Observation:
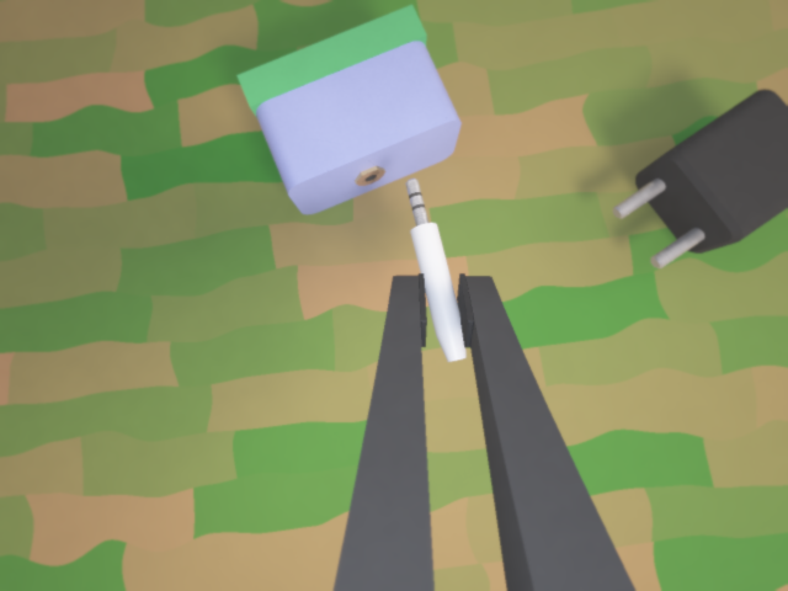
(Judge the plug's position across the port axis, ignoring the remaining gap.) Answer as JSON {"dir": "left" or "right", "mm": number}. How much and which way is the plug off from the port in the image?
{"dir": "right", "mm": 10.4}
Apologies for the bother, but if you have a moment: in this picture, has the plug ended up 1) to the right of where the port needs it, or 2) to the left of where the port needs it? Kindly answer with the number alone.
1
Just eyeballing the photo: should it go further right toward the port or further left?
It should go further left.
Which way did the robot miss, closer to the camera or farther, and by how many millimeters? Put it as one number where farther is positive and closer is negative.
-16.0 mm
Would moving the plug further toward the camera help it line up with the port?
No
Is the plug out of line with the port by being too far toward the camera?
Yes
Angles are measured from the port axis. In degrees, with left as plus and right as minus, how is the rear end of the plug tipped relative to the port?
+9°
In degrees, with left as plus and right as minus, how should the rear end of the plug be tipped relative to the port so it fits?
-9°
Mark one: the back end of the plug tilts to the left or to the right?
left
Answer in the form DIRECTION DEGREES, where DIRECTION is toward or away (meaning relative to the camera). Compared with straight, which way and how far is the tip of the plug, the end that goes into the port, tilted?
away 5
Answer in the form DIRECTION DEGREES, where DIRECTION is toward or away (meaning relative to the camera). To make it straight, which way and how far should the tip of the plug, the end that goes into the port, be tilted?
toward 5
